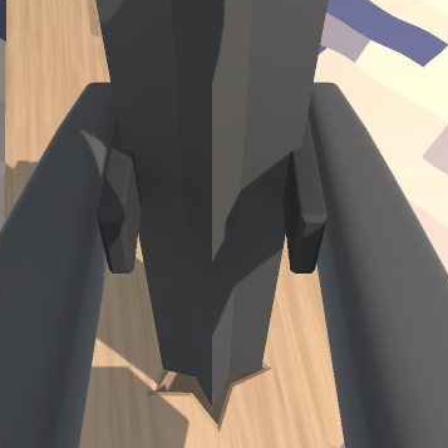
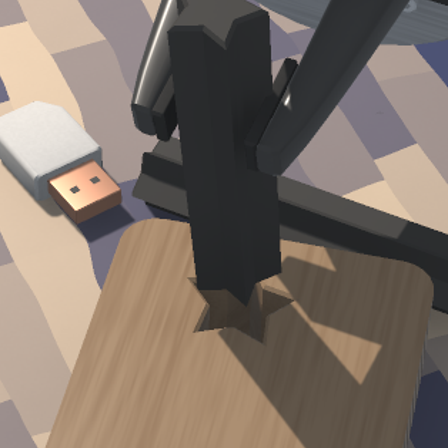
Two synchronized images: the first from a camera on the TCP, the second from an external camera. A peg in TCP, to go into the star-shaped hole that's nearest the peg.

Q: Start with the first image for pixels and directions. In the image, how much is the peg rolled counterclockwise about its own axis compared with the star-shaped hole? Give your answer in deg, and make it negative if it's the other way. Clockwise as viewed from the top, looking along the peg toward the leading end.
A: -11
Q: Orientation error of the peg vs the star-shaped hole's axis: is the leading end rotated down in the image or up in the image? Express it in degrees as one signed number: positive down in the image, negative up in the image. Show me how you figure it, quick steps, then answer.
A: Leading end at [212, 355]
50 mm back along its center line: [212, 176]
If it were straight, that would be at [212, 244]
The difference has a component of 71.0 px up in the image
At about 8.75 px/mm, that's 71.0 / 8.75 = 8.1 mm
Its top leans asin(8.1 / 50) = 9° that way, so its leading end points down in the image
So: 9
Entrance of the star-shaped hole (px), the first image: [205, 360]
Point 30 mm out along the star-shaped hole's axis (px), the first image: [203, 315]
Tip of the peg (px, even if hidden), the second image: [236, 272]
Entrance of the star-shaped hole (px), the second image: [240, 301]
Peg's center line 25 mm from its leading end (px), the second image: [230, 199]
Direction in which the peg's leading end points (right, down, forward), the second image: [-0.01, 0.55, 0.84]
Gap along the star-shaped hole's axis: 7.7 mm
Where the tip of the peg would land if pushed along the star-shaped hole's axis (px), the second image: [236, 297]
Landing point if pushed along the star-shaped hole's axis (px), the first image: [212, 364]
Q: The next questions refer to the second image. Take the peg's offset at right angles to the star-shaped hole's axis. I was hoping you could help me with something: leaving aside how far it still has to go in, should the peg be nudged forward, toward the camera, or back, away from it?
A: forward
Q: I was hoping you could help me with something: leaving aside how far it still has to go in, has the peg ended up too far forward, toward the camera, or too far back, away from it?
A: back
